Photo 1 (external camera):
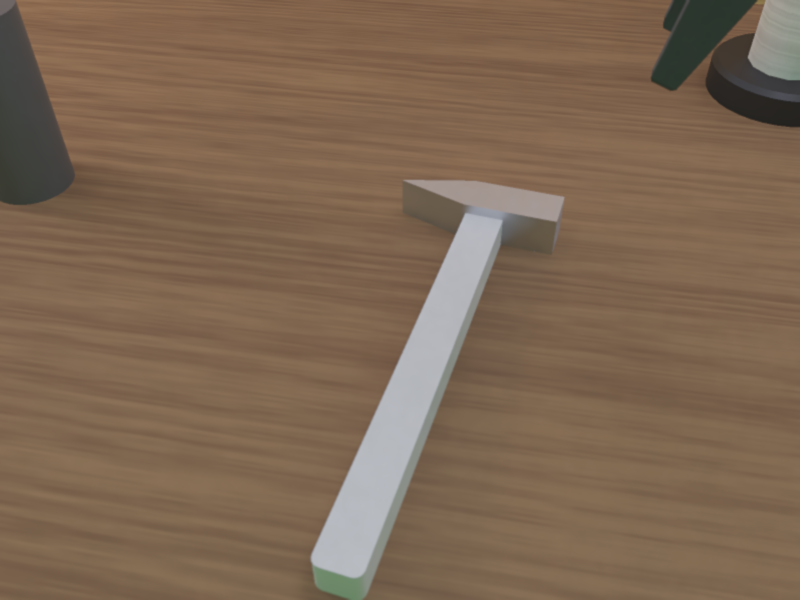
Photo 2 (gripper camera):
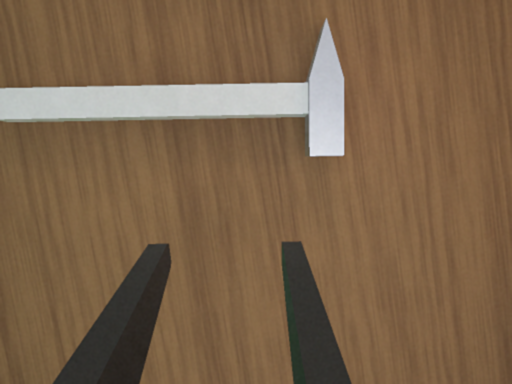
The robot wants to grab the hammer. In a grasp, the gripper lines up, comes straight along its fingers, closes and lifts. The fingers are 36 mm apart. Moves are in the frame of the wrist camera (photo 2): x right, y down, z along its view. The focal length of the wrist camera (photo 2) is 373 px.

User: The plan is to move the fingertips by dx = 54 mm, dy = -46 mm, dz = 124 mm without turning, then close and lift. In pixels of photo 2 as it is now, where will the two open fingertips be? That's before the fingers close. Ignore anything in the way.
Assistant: (295, 151) and (350, 150)

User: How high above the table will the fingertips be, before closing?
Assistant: 6 mm

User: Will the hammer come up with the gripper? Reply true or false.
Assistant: true

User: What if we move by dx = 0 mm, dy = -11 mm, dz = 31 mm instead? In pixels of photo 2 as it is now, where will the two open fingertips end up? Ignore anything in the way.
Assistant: (187, 214) and (275, 212)

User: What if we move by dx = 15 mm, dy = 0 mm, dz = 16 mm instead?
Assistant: (221, 246) and (319, 244)

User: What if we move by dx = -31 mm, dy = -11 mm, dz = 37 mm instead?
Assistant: (115, 212) and (201, 210)

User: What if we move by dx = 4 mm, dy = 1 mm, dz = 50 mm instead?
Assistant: (204, 237) and (282, 236)

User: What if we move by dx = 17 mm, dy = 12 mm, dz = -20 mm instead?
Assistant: (217, 309) and (350, 307)

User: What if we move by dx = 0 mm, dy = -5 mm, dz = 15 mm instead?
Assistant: (179, 232) and (278, 230)

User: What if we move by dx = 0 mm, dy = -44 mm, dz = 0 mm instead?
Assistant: (170, 116) and (281, 114)

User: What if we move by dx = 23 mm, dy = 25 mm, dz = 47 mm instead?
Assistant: (245, 290) and (325, 289)
